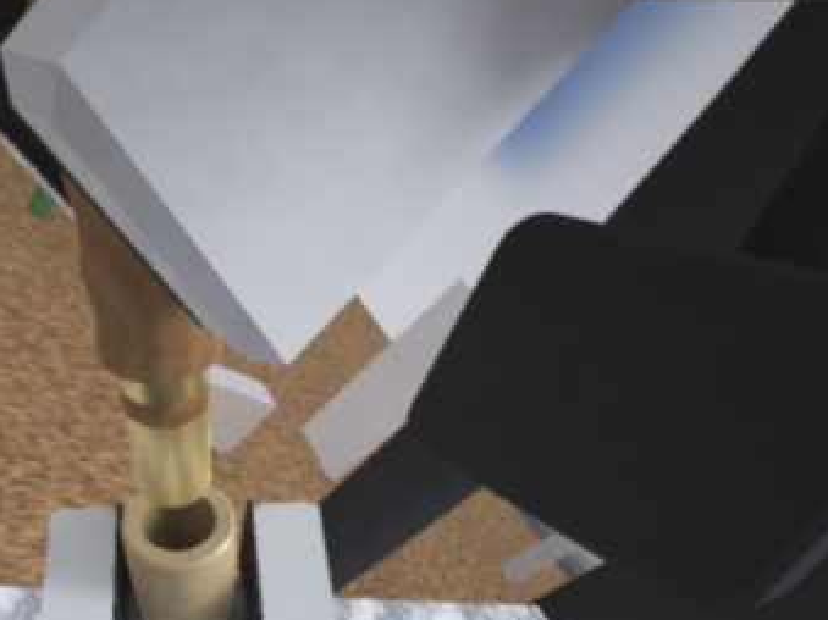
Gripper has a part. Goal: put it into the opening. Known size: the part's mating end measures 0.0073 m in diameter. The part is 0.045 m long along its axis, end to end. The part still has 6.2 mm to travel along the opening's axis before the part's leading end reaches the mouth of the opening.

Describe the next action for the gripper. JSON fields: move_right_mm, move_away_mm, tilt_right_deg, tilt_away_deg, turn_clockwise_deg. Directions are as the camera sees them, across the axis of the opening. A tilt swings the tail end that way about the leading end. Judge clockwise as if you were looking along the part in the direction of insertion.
{"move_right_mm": 0.0, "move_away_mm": 0.0, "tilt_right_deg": 0, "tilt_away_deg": 0, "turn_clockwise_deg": 0}
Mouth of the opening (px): (178, 519)
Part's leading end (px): (173, 480)
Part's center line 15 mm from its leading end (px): (160, 351)
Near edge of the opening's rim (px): (181, 550)
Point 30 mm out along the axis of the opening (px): (149, 238)
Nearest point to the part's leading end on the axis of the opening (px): (174, 480)
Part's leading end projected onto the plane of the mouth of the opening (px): (177, 519)
